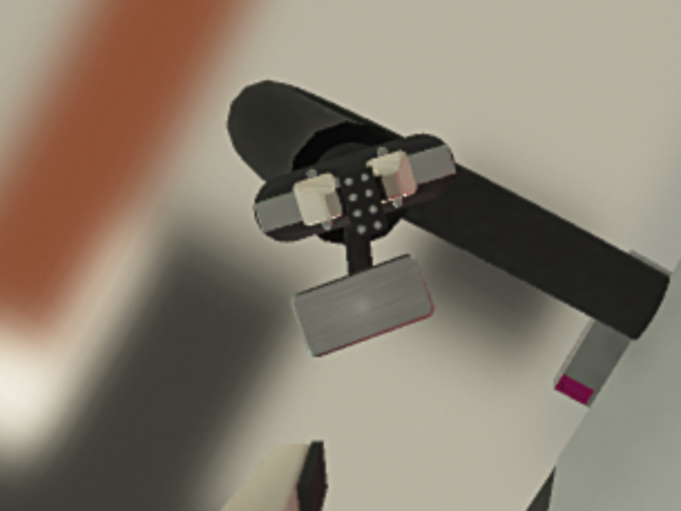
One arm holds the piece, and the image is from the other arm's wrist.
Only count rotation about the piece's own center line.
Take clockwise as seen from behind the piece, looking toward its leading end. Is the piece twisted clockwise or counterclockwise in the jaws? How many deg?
2.1° counterclockwise
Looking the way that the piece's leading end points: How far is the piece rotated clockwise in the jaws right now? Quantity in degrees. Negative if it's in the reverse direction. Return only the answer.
-2.1
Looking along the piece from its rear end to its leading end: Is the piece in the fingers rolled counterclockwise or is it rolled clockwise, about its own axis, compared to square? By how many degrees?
2.1° counterclockwise
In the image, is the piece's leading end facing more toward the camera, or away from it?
toward
